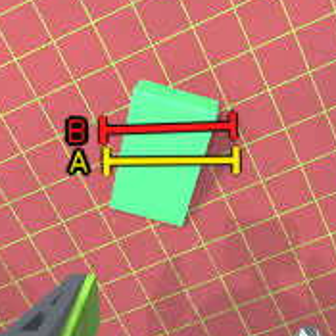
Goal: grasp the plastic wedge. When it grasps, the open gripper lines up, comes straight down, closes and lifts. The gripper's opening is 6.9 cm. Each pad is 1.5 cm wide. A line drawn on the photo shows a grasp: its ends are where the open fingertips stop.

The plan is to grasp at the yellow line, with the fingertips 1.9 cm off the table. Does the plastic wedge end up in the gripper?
No
